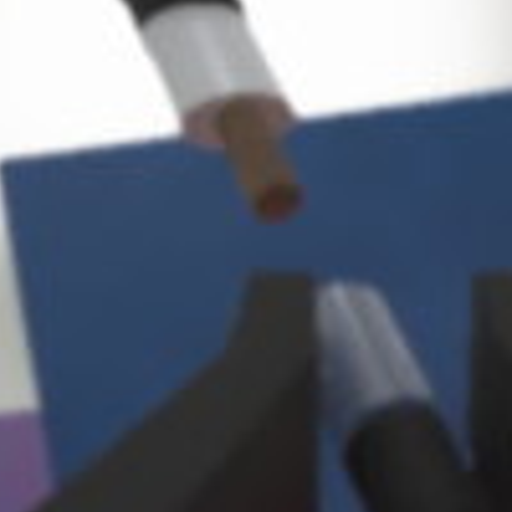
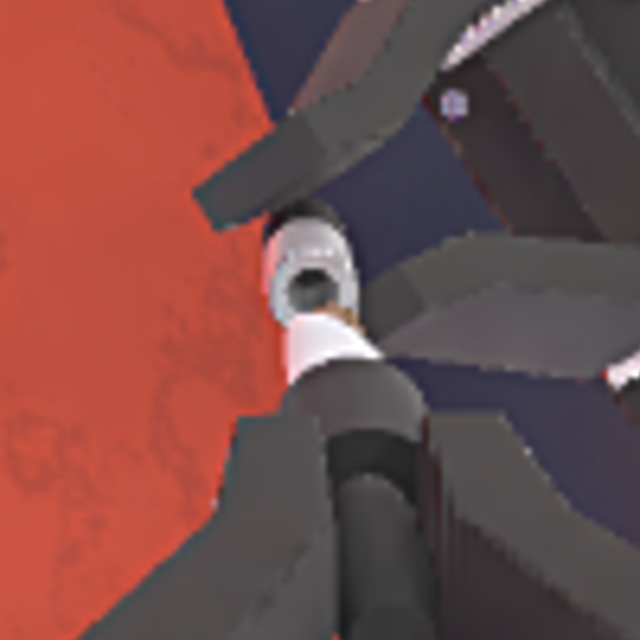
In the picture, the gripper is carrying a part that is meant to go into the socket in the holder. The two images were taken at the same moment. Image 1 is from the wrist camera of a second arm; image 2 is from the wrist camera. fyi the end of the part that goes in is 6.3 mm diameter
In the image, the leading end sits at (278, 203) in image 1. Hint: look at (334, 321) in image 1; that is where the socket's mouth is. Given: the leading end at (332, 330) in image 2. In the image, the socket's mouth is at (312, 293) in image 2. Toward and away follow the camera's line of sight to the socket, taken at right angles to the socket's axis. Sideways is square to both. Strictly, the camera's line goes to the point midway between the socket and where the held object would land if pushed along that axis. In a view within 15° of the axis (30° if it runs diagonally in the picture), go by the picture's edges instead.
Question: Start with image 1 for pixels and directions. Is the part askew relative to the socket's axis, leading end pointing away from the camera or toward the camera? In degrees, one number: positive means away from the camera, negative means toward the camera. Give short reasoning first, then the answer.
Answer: Leading end at (278, 203)
30 mm back along its center line: (211, 64)
If it were straight, that would be at (210, 64)
The difference has a component of 0.4 px away from the camera
At about 6.26 px/mm, that's 0.4 / 6.26 = 0.1 mm
Its rear end leans asin(0.1 / 30) = 0° that way
Answer: 0

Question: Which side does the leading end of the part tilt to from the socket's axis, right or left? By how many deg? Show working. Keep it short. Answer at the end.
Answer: Leading end at (278, 203)
30 mm back along its center line: (211, 64)
If it were straight, that would be at (210, 64)
The difference has a component of 1.0 px right
At about 7.72 px/mm, that's 1.0 / 7.72 = 0.1 mm
Its rear end leans asin(0.1 / 30) = 0° that way
Answer: 0 degrees
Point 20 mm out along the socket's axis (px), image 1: (280, 210)
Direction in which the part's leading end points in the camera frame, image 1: [0.29, 0.62, -0.73]
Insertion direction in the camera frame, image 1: [0.29, 0.62, -0.73]
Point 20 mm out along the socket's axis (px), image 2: (320, 335)
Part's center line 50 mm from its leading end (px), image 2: (359, 470)
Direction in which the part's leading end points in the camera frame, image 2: [0.01, -0.25, 0.97]
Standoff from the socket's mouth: 19.6 mm
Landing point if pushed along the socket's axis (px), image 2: (324, 289)
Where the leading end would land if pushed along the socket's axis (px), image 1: (330, 312)

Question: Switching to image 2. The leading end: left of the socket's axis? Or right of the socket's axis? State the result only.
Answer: Right

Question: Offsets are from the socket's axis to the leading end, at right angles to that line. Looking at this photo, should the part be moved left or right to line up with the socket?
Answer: It should be moved left.

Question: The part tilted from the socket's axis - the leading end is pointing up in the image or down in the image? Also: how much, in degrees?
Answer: 0 degrees
